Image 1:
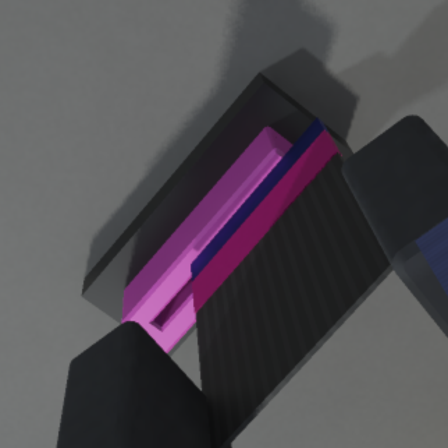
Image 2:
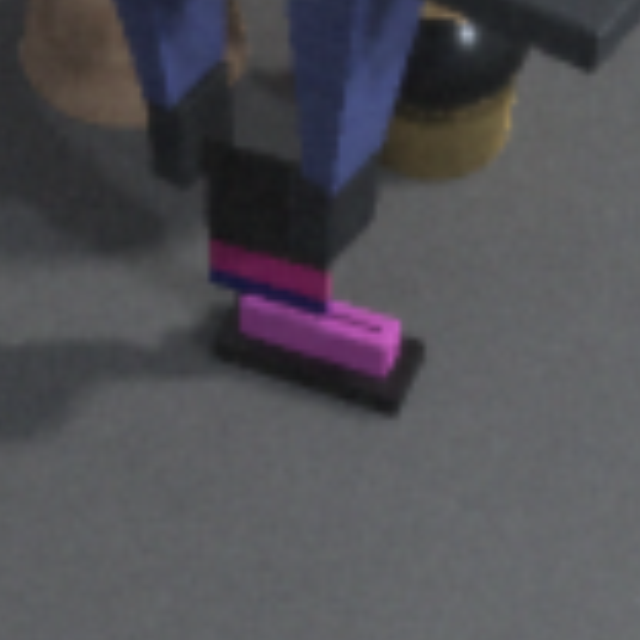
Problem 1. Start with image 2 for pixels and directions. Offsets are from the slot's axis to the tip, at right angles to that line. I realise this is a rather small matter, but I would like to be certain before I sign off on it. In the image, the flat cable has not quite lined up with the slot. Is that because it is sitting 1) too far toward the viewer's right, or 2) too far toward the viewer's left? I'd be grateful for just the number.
2
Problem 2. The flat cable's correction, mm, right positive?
7.7 mm
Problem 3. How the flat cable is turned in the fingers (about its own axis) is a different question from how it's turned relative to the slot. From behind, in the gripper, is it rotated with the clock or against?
against
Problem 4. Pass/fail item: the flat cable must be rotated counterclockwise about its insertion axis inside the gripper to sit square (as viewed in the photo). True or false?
False
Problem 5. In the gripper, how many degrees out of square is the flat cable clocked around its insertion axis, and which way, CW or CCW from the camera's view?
13.2° CCW
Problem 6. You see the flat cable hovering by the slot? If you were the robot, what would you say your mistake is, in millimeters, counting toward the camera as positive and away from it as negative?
-1.2 mm
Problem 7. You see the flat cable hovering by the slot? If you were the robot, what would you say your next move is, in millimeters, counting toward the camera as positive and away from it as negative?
+1.2 mm
